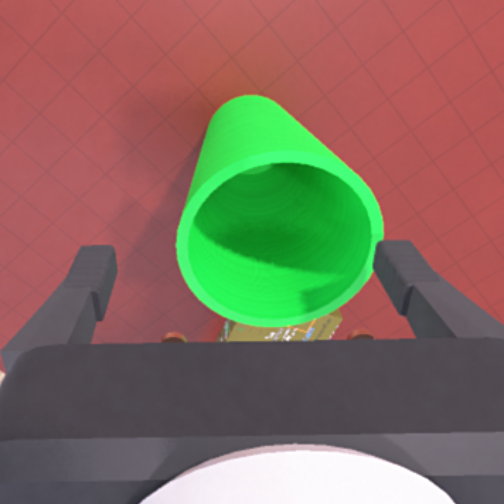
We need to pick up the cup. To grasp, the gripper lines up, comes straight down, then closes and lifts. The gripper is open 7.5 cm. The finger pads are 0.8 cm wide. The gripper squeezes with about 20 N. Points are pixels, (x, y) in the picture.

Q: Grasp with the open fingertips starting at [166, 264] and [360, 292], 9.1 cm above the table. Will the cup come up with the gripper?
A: No
